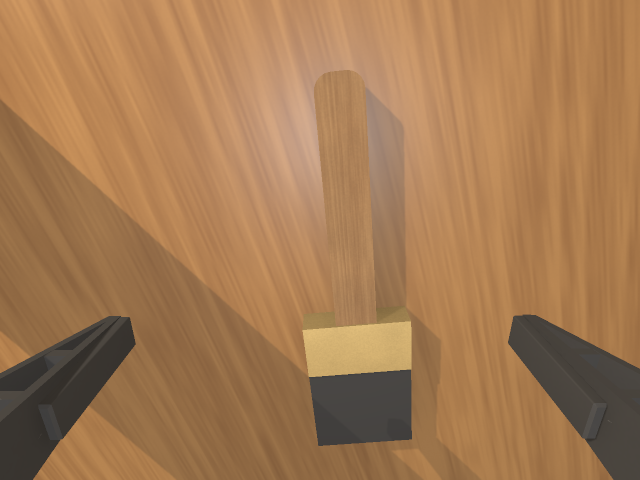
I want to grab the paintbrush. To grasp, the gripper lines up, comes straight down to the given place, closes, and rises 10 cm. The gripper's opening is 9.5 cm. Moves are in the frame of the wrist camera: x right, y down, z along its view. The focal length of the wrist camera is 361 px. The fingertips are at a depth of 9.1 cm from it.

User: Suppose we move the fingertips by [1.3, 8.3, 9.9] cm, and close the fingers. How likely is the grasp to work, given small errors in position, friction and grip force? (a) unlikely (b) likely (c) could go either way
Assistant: a
